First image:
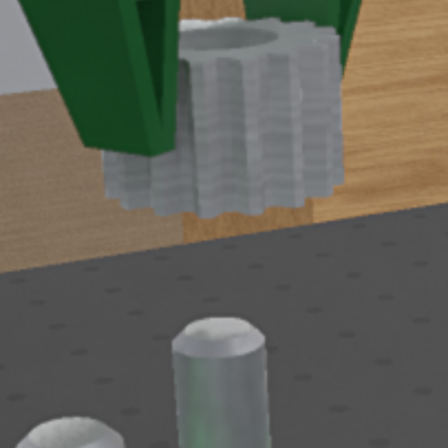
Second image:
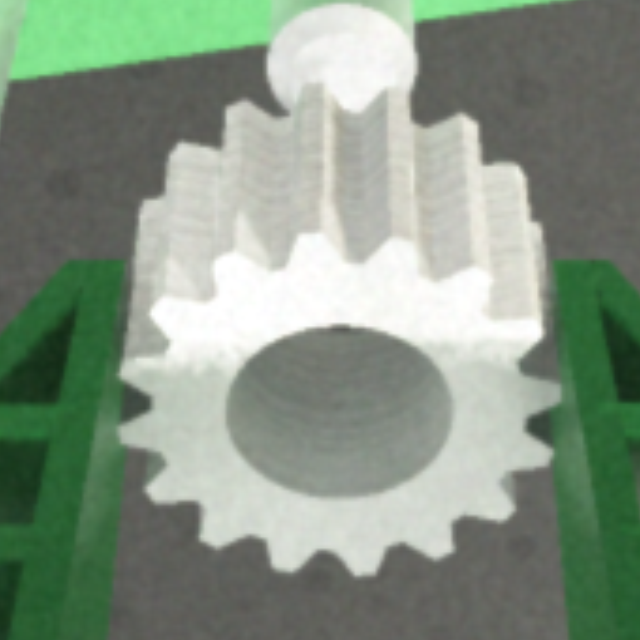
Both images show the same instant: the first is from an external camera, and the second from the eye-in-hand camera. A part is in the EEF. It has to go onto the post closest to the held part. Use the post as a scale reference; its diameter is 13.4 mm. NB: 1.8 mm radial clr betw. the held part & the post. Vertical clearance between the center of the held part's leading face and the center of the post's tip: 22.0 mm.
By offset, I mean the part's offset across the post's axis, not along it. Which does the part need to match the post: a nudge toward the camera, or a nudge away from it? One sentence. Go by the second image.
It needs a nudge toward the camera.

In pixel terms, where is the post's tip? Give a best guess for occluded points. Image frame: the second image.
(341, 79)

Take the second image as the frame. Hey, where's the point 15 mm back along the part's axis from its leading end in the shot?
(339, 368)

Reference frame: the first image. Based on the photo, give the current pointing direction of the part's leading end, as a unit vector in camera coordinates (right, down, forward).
[0.03, 0.94, 0.34]

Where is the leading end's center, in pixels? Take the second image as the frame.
(339, 252)

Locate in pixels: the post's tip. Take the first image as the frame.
(217, 328)

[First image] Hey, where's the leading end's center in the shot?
(224, 184)

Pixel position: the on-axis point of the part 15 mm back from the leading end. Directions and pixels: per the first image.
(218, 77)

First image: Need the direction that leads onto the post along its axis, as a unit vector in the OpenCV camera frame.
[0.03, 0.94, 0.34]

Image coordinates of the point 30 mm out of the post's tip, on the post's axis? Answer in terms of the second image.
(341, 282)

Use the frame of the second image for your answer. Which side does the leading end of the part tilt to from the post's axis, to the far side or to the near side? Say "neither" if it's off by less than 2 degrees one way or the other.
neither

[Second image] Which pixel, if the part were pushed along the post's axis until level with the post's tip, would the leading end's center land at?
(340, 107)

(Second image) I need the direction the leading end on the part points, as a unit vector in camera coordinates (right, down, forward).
[-0.02, -0.55, 0.83]

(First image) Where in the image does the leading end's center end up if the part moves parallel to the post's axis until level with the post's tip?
(233, 332)

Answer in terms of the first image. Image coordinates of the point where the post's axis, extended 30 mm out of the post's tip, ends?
(205, 125)

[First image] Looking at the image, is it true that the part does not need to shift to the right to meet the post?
Yes
